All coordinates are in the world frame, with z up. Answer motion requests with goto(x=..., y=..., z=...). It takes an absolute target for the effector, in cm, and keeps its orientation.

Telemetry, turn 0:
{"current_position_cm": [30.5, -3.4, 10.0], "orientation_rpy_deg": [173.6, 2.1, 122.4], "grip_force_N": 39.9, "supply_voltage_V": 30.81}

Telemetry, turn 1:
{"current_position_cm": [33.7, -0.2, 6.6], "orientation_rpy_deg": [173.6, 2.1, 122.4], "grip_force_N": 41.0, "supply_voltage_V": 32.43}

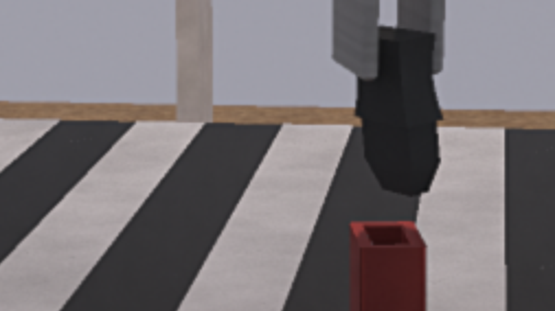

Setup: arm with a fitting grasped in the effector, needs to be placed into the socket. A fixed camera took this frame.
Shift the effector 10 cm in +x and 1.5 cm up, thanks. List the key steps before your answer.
Now at [33.7, -0.2, 6.6]
Move by [10.0, 0.0, 1.5]
x: 33.7 + 10.0 = 43.7
y: -0.2 + 0.0 = -0.2
z: 6.6 + 1.5 = 8.1
Answer: goto(x=43.7, y=-0.2, z=8.1)
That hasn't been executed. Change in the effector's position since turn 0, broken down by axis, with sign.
[3.2, 3.2, -3.4]
